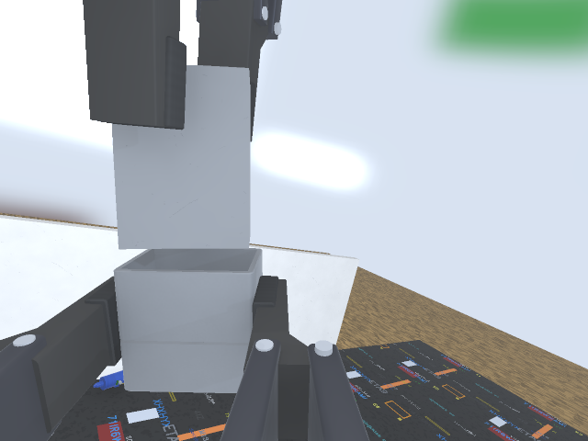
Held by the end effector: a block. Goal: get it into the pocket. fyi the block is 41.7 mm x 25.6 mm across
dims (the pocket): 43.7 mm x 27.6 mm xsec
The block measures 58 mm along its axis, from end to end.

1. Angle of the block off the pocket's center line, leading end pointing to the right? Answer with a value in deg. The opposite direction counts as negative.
-1
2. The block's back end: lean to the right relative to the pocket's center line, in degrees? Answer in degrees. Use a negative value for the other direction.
1
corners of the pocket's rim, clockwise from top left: [120, 268], [154, 247], [257, 249], [247, 271]
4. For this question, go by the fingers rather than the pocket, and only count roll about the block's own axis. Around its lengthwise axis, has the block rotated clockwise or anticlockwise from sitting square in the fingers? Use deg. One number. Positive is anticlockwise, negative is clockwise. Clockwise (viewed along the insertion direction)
25
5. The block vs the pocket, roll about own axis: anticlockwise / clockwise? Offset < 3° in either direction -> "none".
anticlockwise
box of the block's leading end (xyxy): [118, 235, 250, 249]
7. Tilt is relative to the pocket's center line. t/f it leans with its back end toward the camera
false
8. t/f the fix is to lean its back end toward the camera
true
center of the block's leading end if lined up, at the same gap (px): [195, 239]
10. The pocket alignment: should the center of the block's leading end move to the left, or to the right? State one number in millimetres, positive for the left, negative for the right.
-1.0
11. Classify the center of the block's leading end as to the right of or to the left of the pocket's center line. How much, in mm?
left, 1.0 mm
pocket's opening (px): [196, 258]
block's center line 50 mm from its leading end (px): [189, 99]
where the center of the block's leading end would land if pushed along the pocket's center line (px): [193, 261]
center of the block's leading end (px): [192, 241]
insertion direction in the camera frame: [-0.02, 0.98, 0.19]
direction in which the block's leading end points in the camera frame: [-0.02, 0.99, 0.14]
